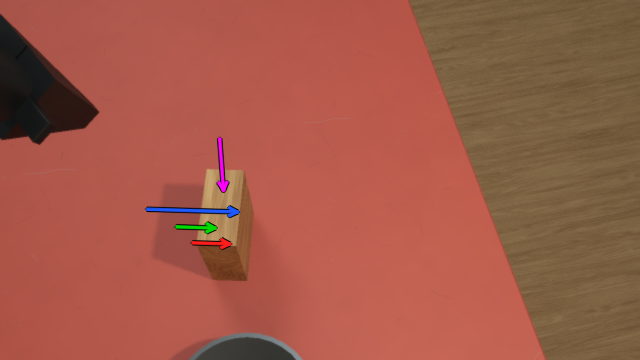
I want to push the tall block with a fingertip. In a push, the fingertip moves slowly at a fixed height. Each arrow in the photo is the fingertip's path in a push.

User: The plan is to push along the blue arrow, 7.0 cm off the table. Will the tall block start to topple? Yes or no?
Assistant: Yes
